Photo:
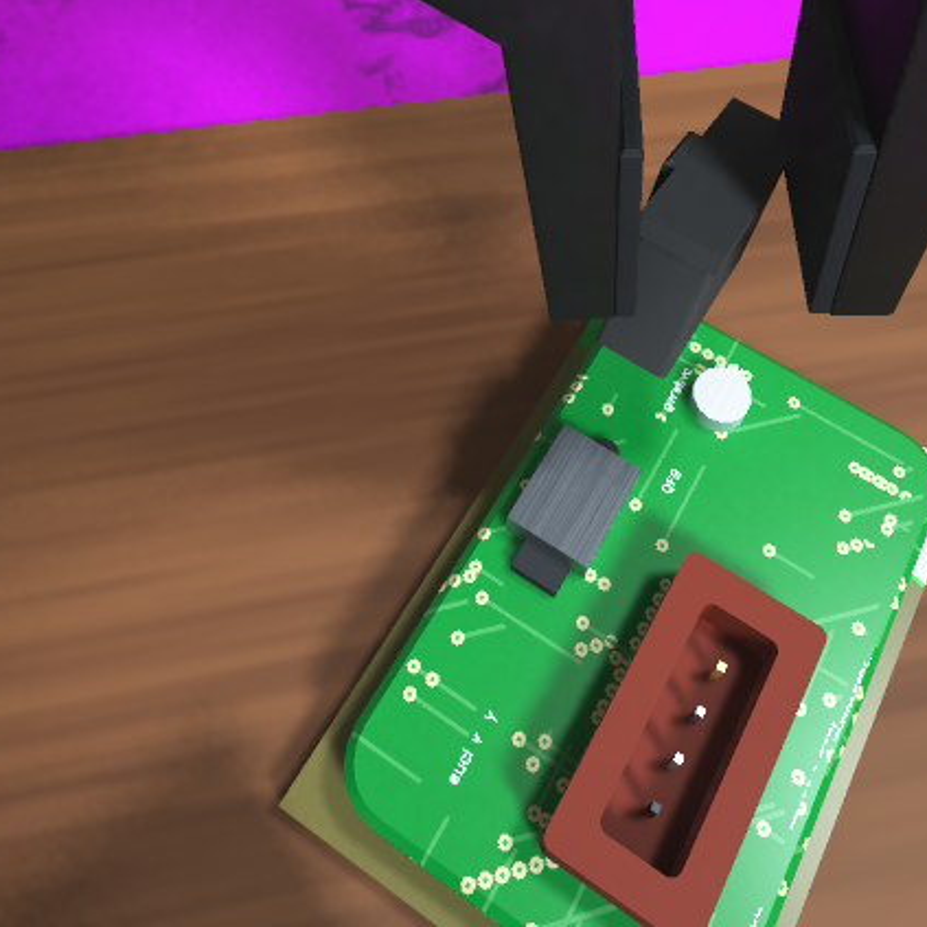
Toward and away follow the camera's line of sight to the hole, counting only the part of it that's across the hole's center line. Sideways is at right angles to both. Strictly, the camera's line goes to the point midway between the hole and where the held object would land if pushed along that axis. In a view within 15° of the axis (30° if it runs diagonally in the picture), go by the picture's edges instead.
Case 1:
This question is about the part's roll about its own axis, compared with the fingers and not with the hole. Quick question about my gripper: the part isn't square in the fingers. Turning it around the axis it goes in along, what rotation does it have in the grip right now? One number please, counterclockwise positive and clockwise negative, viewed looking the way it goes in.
-28°

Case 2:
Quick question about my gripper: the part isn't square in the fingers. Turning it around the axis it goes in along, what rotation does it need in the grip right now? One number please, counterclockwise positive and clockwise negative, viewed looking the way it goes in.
28°

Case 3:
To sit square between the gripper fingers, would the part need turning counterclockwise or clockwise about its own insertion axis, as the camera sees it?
Counterclockwise

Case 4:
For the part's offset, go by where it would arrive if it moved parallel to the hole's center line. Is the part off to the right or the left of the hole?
It's off to the left.

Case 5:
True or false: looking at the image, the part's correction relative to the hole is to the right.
True

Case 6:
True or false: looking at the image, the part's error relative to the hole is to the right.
False

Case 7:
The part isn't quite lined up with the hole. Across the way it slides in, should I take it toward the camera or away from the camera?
toward

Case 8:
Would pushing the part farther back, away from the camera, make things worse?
Yes

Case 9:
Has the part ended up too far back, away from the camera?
Yes

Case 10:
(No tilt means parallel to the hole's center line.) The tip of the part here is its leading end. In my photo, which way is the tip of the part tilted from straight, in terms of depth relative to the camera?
Toward the camera

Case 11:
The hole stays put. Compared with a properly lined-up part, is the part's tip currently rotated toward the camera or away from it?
The tip is rotated 21° toward the camera.

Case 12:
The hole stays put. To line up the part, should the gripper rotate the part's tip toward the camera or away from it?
Rotate the tip 21° away from the camera.
